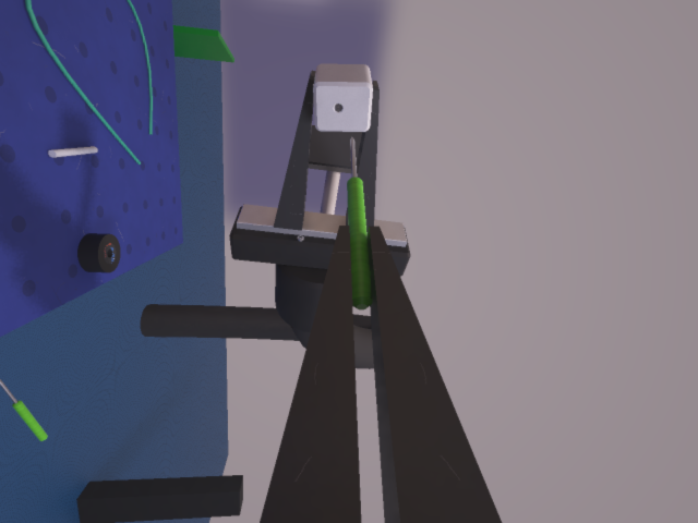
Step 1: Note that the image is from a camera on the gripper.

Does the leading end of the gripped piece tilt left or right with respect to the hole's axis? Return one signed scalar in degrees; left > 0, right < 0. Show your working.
Leading end at [352, 137]
50 mm back along its center line: [356, 206]
If it were straight, that would be at [354, 203]
The difference has a component of 1.4 px right
At about 2.71 px/mm, that's 1.4 / 2.71 = 0.5 mm
Its rear end leans asin(0.5 / 50) = 1° that way, so its leading end points left
Answer: 1
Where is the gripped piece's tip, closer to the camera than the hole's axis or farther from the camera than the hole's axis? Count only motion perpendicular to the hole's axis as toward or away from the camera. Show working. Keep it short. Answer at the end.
Leading end at [352, 137], hole at [338, 108]
Gap along the axis ≈ 30.0 mm
Pushed straight in, it lands at [351, 109]
Its miss has a component of 1.7 px farther from the camera
Scale that way ≈ 1.9 px/mm
Offset = 1.7 / 1.9 = 0.9 mm
Answer: farther
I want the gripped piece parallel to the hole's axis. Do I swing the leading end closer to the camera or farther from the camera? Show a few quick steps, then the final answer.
If it were straight, the gripped piece would be seen about 27° from end-on
It's seen about 29° from end-on
Its rear end leans 29 - 27 = 2° farther from the camera, so its leading end points closer to the camera
Answer: farther
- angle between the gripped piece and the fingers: 0°
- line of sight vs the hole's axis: 23°
